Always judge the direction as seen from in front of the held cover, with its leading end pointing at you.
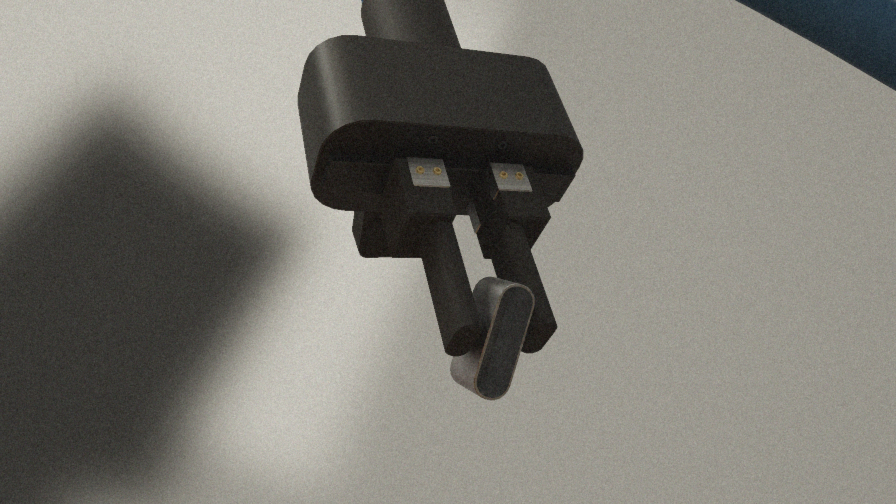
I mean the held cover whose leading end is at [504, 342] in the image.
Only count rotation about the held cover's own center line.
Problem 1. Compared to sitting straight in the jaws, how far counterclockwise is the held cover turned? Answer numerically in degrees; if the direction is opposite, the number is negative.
-15.7
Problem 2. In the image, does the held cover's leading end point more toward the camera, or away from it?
toward
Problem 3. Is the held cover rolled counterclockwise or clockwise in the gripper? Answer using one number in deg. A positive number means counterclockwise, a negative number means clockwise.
-15.7
